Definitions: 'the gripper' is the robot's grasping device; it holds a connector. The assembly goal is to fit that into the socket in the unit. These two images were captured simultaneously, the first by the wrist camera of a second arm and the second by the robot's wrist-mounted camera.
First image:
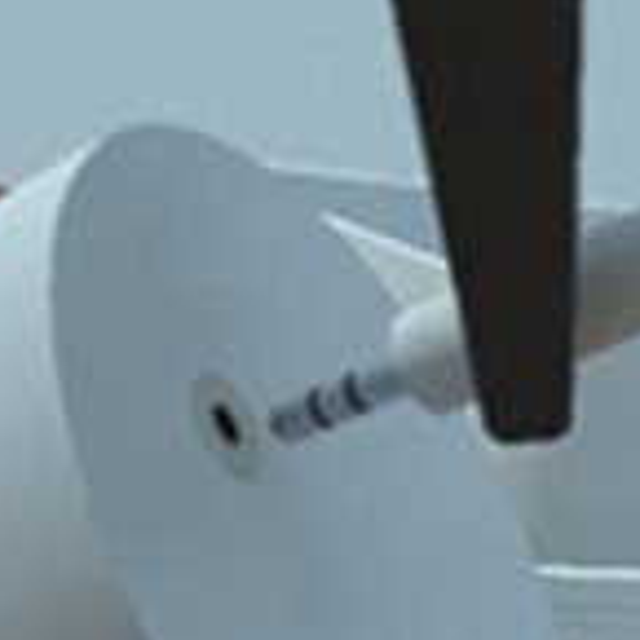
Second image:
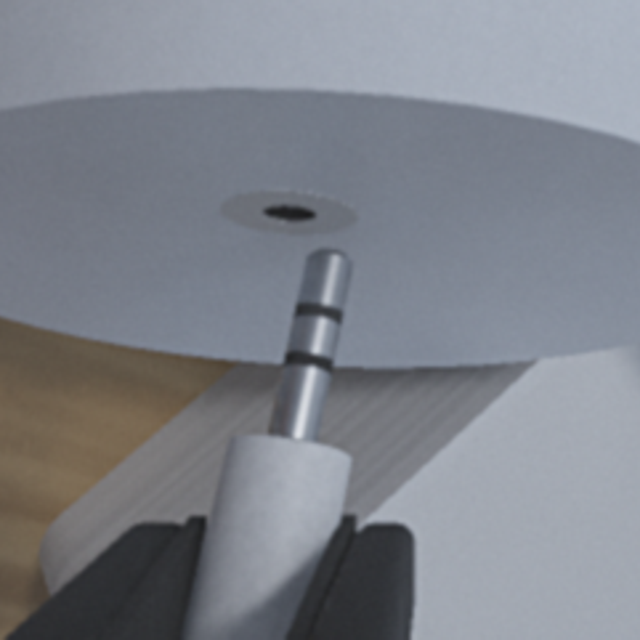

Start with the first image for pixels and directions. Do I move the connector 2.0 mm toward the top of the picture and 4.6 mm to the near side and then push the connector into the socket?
No. Swing the connector's rear end 2.6° toward the top of the picture and 6.4° to the far side, pivoting on its tip. Then make that move, and push it straight in.
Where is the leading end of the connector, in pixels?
(277, 427)
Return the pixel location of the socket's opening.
(226, 424)
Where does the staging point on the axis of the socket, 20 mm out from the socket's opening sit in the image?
(445, 315)
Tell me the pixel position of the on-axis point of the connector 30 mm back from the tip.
(610, 285)
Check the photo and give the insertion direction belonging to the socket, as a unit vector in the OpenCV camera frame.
[-0.70, 0.39, 0.59]
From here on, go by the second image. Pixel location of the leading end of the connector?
(331, 254)
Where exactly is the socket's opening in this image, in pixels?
(289, 213)
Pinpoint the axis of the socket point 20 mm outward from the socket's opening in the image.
(259, 511)
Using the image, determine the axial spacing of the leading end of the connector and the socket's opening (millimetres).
1.7 mm
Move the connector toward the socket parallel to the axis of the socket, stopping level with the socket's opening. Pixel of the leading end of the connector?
(333, 232)
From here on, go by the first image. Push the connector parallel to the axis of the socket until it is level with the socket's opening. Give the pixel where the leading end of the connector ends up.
(260, 435)
